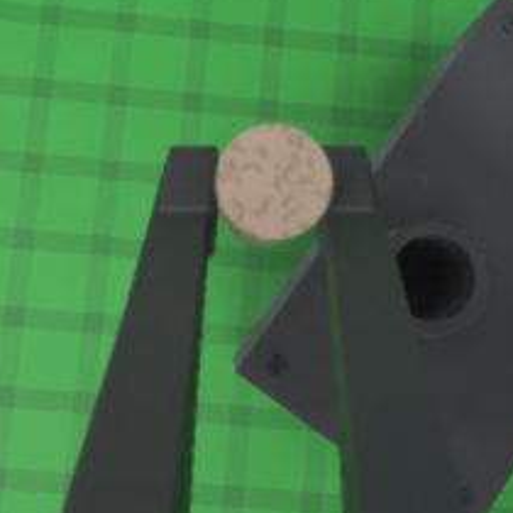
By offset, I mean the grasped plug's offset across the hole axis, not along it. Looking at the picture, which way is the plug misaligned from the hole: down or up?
Up
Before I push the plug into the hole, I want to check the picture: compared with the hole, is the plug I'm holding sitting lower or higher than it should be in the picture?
higher
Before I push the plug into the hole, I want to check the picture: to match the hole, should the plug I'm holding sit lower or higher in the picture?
lower
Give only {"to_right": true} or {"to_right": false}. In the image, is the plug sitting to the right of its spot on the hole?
{"to_right": false}
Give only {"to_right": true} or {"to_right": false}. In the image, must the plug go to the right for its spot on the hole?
{"to_right": true}
